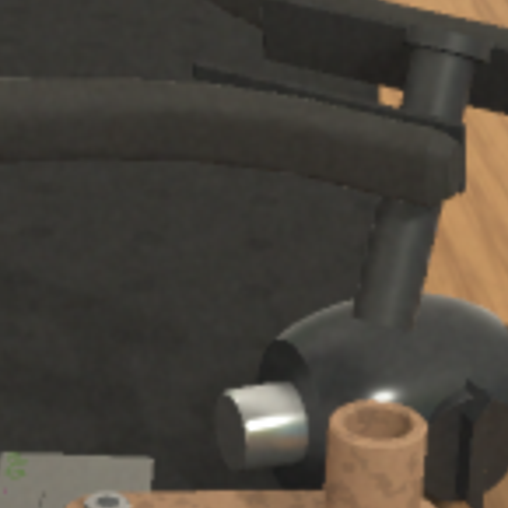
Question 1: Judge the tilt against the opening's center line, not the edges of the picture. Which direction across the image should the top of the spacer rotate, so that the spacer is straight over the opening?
Left

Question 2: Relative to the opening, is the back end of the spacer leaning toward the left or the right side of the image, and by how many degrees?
Toward the right side, 9 degrees

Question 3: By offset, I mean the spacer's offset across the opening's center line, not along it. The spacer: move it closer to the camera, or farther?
Closer

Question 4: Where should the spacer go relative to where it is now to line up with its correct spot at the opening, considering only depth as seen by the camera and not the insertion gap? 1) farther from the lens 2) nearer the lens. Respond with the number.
2

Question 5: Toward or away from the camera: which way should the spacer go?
Toward the camera

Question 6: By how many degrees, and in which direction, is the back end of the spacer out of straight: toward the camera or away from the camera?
24°, away from the camera

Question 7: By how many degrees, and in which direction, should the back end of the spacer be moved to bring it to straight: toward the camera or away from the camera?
24°, toward the camera
